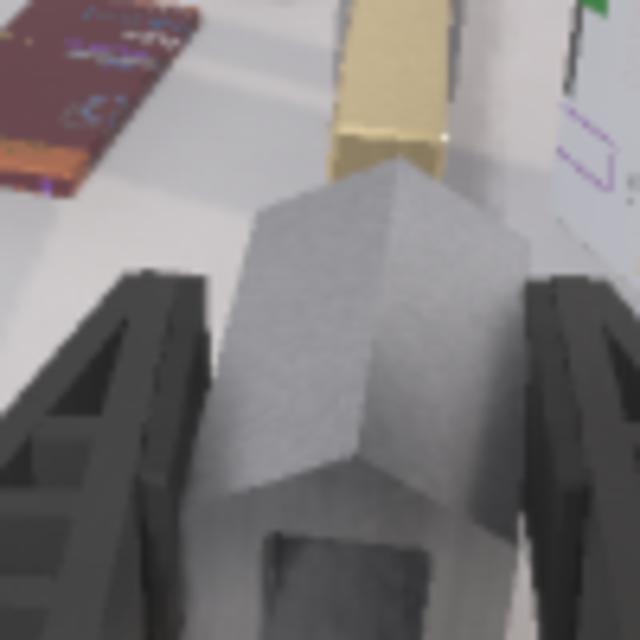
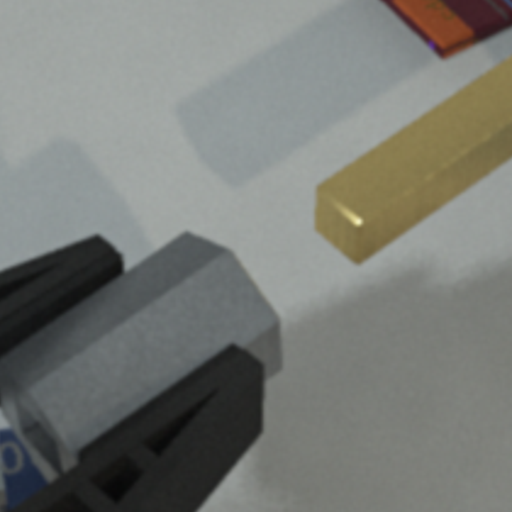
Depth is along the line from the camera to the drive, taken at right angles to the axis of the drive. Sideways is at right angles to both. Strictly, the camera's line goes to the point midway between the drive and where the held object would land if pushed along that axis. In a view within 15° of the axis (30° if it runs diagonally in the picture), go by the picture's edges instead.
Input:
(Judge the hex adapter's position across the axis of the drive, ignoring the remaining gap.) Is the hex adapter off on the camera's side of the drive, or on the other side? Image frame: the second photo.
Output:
the camera's side

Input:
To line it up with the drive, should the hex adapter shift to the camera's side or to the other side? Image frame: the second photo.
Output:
the other side

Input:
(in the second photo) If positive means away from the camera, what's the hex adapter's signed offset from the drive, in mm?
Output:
-2 mm

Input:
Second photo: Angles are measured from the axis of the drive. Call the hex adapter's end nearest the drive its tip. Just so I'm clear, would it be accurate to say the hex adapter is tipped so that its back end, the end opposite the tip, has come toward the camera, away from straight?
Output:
No

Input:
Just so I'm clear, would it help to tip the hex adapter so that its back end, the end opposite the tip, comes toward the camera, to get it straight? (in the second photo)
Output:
Yes

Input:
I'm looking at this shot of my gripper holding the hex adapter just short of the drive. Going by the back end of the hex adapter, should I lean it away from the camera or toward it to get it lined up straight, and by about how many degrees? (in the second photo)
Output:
Toward the camera, 5°
